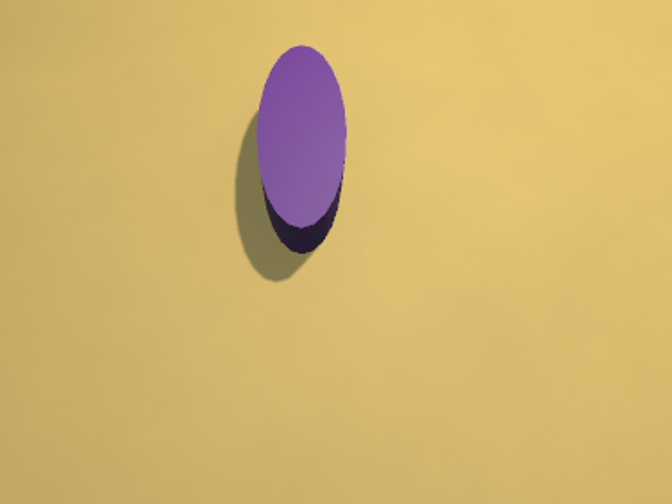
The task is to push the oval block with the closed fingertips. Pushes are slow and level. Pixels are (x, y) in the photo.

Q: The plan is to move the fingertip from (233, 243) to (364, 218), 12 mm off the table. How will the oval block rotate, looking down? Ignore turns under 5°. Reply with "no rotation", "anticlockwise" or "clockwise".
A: anticlockwise
